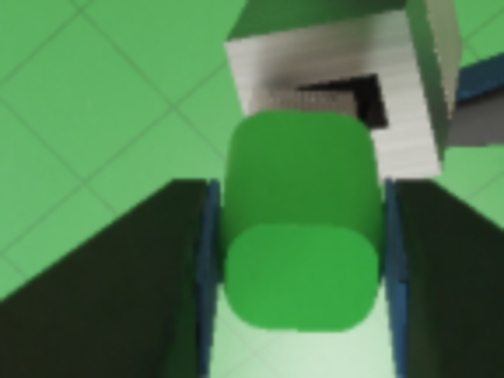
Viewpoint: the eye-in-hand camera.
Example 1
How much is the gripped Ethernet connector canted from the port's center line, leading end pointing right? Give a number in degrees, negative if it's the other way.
-7

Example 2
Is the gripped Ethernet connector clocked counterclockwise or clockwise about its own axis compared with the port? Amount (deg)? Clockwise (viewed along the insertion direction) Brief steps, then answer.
Across its leading end, its midline runs from (251, 114) to (351, 119)
Matched to the port, that would run from (252, 128) to (350, 105)
So it's rolled about 17° clockwise
So: clockwise, 17°

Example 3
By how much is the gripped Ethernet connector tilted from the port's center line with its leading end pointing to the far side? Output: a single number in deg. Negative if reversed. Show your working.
Leading end at (301, 117)
30 mm back along its center line: (301, 217)
If it were straight, that would be at (254, 238)
The difference has a component of 33.4 px to the near side
At about 8.91 px/mm, that's 33.4 / 8.91 = 3.7 mm
Its tail end leans asin(3.7 / 30) = 7° that way, so its leading end points to the far side
So: 7

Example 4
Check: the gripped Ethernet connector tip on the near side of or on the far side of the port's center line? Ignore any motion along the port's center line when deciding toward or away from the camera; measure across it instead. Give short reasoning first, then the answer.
Leading end at (301, 117), port at (333, 109)
Gap along the axis ≈ 1.3 mm
Pushed straight in, it lands at (303, 112)
Its miss has a component of 13.9 px to the far side
Scale that way ≈ 7.91 px/mm
Offset = 13.9 / 7.91 = 1.8 mm
So: far side

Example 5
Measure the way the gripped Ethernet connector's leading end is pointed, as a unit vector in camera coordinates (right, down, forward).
[0.02, -0.42, 0.91]

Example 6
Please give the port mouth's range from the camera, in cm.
17.7 cm

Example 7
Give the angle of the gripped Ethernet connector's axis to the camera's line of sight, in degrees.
19°

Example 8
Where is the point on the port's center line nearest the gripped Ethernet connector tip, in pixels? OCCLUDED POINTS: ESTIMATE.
(332, 113)

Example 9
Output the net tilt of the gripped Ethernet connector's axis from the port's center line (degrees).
10°
